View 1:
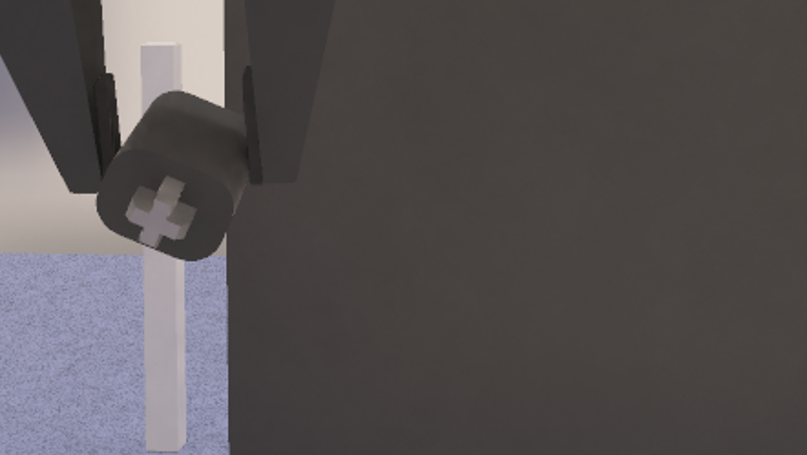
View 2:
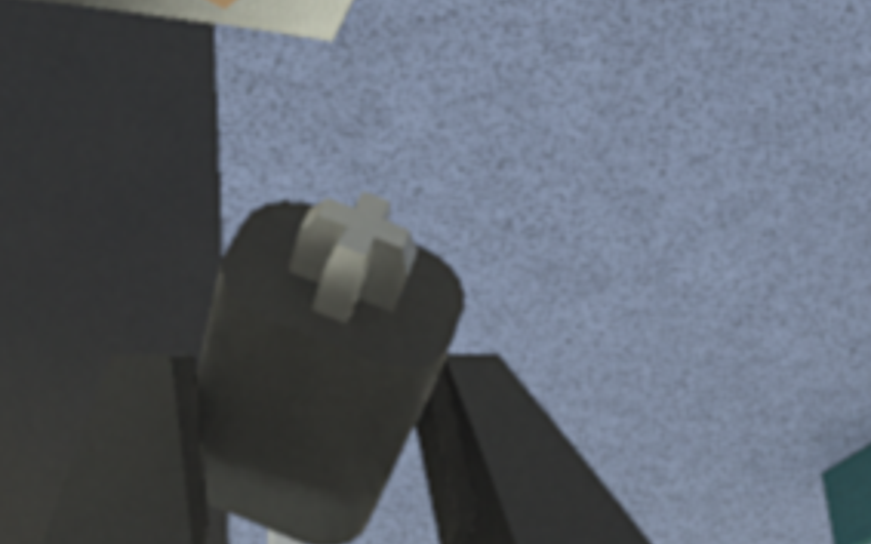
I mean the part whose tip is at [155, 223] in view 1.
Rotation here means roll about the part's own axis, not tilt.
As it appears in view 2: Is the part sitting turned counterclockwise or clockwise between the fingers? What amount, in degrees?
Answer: 26° clockwise
